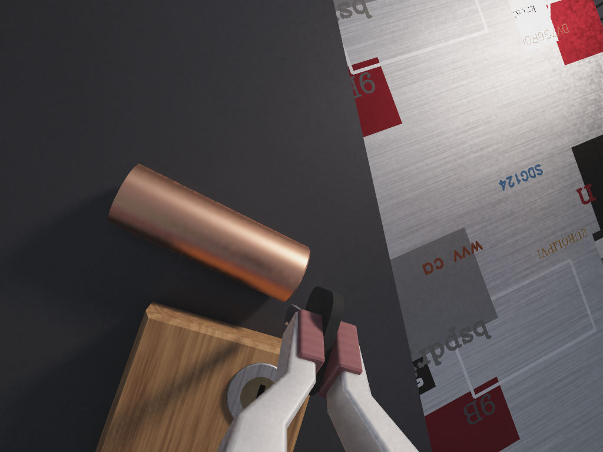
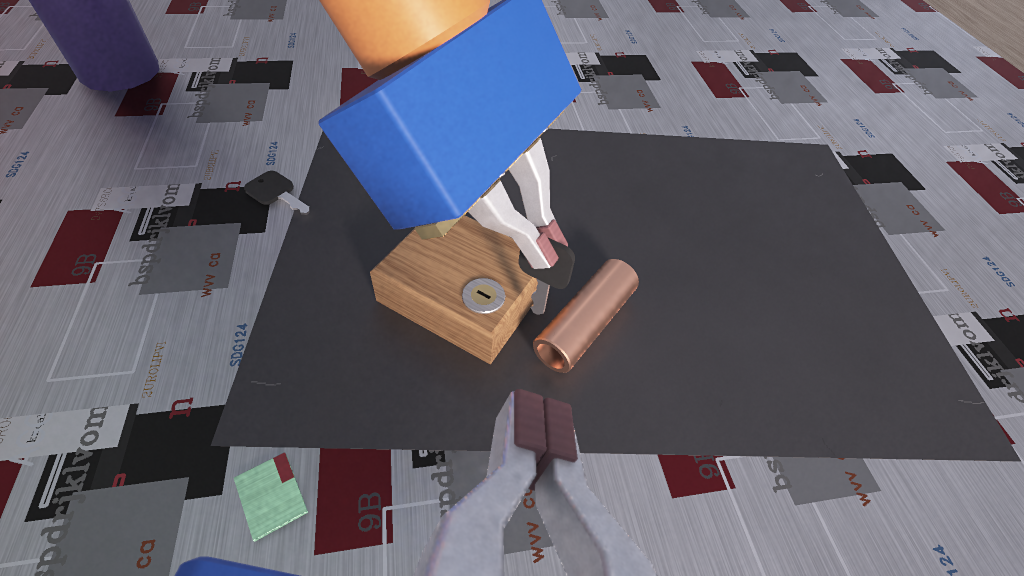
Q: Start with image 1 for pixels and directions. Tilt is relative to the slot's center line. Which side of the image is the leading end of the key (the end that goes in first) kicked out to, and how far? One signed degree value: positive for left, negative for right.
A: -2°
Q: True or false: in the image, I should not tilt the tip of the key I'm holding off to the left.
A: False
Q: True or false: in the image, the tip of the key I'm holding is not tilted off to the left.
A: True
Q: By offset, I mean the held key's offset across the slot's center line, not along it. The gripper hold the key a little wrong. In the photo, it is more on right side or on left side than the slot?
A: Right side
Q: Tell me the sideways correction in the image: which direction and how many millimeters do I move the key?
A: Left, 9 mm
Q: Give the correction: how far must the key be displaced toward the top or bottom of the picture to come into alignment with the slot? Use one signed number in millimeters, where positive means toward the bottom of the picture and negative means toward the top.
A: +30 mm
